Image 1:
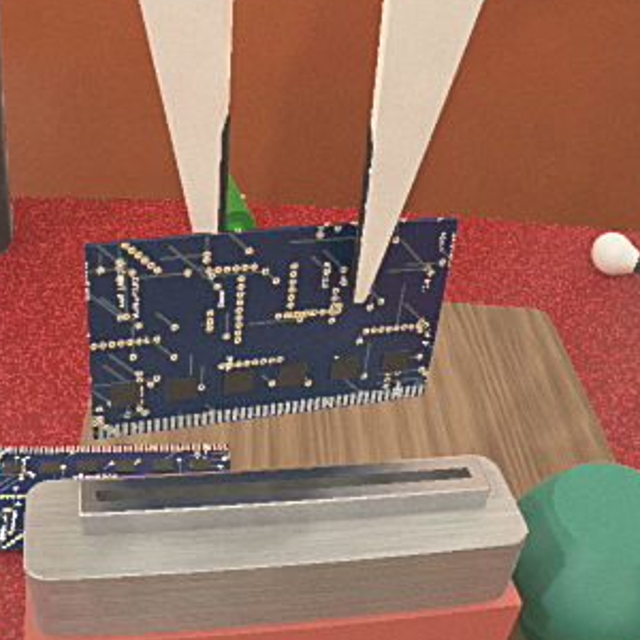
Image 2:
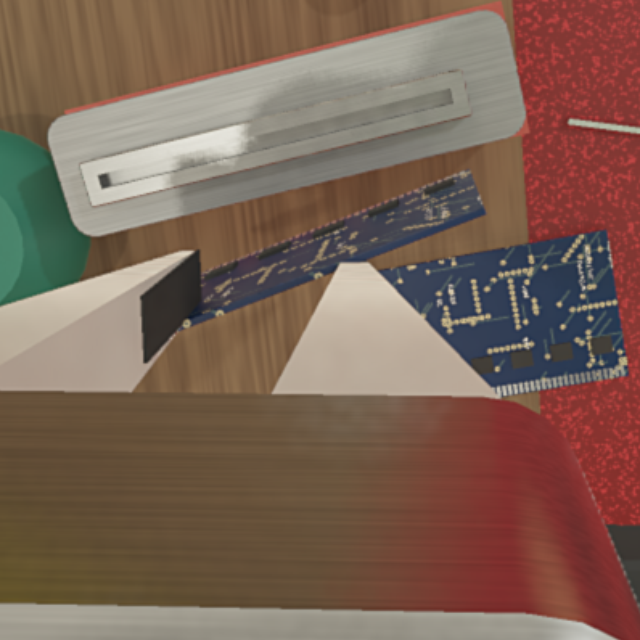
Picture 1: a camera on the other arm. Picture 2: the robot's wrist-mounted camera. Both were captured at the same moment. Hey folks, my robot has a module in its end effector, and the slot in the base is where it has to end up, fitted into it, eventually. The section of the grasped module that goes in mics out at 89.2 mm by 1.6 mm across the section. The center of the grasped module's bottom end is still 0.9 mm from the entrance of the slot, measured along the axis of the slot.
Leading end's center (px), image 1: (266, 415)
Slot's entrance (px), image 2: (272, 139)
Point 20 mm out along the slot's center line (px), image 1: (298, 419)
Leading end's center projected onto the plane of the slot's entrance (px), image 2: (305, 234)
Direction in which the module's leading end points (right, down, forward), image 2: [0.04, -0.20, 0.98]
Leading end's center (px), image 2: (304, 235)
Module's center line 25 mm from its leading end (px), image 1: (273, 333)
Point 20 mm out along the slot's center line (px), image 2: (258, 146)
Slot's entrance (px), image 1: (290, 485)
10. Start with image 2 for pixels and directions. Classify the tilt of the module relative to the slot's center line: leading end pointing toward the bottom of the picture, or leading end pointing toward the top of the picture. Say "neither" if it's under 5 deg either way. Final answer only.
neither
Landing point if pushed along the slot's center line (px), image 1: (265, 418)
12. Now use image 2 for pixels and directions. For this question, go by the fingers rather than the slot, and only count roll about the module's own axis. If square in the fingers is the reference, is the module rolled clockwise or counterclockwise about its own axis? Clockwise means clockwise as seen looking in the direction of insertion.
Counterclockwise
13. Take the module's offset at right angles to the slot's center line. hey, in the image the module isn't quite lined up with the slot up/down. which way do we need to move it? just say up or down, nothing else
up
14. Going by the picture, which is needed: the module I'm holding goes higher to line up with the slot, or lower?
higher
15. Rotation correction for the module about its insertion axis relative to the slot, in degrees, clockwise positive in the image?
+8
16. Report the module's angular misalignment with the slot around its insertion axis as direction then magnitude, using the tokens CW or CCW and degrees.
CCW 8
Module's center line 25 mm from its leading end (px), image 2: (290, 258)
